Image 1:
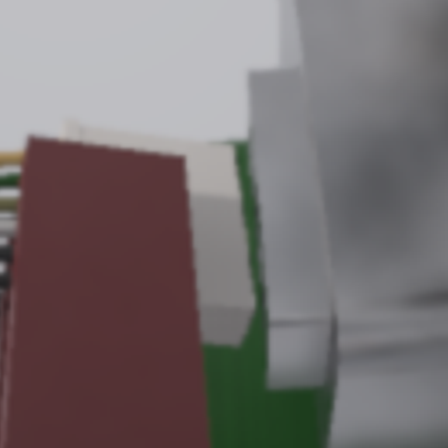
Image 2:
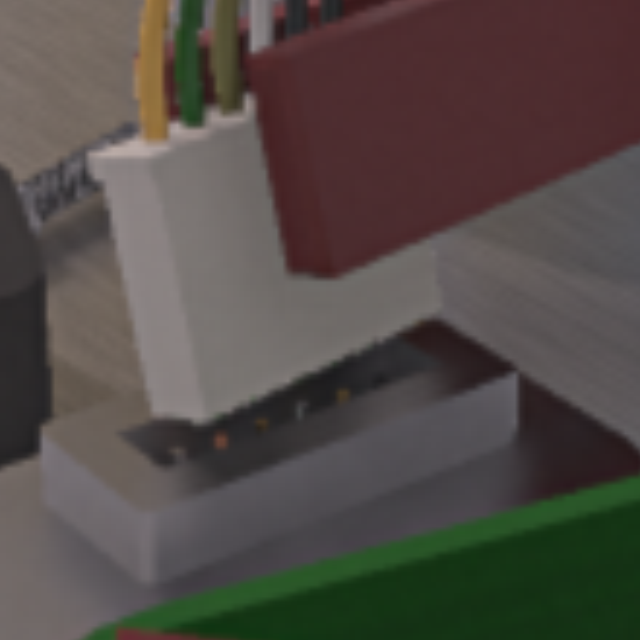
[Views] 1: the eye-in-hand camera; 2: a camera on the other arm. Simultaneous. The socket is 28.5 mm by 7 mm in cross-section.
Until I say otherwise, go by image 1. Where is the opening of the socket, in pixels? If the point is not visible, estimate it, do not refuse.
[257, 225]
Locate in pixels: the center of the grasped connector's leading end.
[238, 240]
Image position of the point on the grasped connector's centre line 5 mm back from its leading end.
[198, 236]
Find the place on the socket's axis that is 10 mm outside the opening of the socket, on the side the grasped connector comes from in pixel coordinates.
[176, 230]
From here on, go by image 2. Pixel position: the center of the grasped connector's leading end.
[301, 363]
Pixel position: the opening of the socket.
[281, 398]
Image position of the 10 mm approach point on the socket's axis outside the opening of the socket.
[279, 293]
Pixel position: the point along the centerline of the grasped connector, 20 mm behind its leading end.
[256, 134]
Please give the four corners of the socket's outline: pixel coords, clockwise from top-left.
[115, 433], [391, 332], [441, 364], [162, 469]
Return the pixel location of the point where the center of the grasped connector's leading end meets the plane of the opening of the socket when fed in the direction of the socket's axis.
[302, 389]
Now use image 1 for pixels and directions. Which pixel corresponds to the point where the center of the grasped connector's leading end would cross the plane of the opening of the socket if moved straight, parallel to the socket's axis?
[259, 239]
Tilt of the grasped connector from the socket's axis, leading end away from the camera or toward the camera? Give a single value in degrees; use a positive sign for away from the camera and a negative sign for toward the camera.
13
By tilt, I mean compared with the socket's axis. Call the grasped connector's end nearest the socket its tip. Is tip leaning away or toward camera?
away
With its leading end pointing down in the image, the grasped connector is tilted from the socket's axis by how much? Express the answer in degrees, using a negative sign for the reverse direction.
10
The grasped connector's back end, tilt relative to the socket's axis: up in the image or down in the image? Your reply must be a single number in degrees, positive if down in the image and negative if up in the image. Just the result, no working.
-10
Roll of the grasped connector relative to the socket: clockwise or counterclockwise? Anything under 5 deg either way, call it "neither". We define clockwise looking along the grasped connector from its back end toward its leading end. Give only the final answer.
counterclockwise
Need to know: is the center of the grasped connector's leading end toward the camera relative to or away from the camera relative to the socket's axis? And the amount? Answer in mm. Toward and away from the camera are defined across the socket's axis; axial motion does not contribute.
toward, 1 mm
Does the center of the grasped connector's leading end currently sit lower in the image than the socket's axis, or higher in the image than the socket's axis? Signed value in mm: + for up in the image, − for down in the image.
-2
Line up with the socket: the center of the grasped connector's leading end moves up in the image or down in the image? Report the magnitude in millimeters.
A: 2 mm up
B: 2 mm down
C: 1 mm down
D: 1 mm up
A
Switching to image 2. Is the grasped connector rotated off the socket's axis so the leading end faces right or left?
right
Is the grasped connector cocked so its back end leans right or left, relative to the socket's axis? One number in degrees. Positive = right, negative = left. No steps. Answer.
-10
